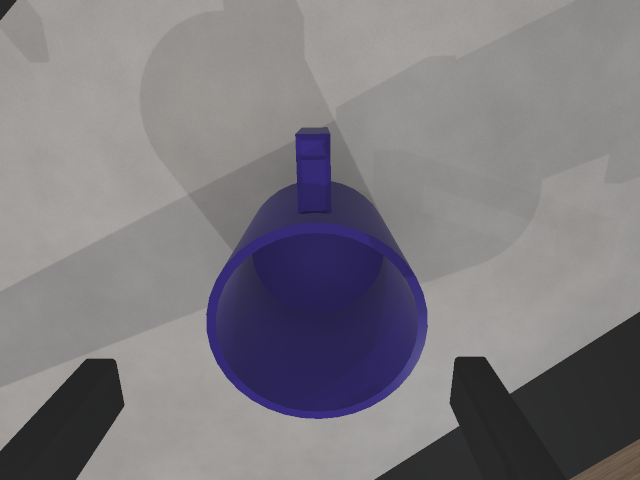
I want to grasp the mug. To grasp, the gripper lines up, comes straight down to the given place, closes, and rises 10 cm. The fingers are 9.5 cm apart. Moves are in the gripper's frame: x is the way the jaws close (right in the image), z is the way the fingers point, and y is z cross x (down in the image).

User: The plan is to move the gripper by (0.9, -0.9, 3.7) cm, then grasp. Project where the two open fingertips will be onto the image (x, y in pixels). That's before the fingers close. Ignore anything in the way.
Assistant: (188, 296) and (445, 294)

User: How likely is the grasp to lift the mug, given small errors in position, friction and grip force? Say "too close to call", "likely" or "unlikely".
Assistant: likely

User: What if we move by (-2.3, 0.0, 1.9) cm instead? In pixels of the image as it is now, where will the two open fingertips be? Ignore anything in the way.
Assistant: (79, 344) and (363, 343)

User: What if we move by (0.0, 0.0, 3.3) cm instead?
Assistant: (165, 322) and (422, 321)

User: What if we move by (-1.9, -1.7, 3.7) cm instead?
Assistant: (111, 277) and (371, 275)

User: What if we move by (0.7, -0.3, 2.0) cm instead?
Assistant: (169, 336) and (454, 334)
